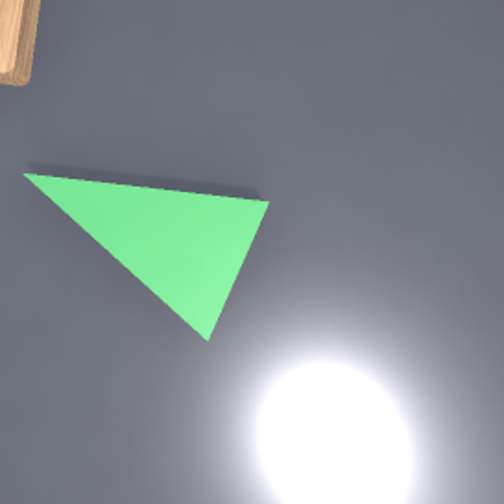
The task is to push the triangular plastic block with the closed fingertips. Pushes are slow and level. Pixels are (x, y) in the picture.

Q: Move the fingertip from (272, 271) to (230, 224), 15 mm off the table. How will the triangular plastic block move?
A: It slides, and turns counterclockwise by about 15° (seen from above).
